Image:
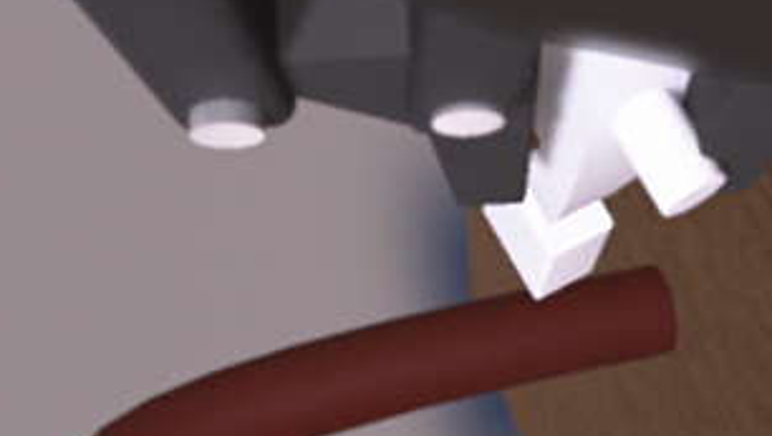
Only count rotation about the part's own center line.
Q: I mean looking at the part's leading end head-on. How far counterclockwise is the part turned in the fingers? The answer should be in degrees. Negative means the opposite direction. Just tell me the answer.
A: -25.8
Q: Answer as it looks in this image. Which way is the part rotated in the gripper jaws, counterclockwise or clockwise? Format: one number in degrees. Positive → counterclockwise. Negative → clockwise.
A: 25.8
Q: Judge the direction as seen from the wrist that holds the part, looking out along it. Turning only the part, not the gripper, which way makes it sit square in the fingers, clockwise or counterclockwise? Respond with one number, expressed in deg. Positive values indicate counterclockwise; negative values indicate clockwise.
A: -25.8
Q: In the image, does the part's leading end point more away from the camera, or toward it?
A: away
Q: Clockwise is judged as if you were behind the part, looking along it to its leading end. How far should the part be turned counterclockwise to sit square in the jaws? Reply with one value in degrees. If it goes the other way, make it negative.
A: -25.8
